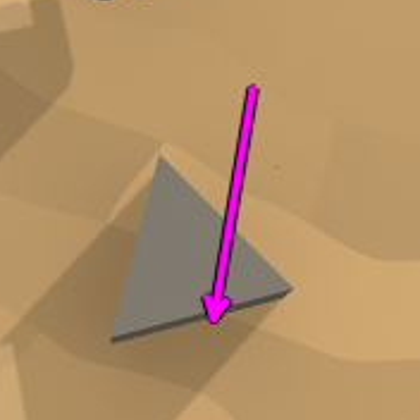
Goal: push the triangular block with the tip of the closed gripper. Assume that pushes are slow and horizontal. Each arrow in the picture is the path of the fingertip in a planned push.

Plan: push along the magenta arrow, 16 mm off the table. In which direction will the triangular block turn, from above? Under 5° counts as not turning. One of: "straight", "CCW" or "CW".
CW
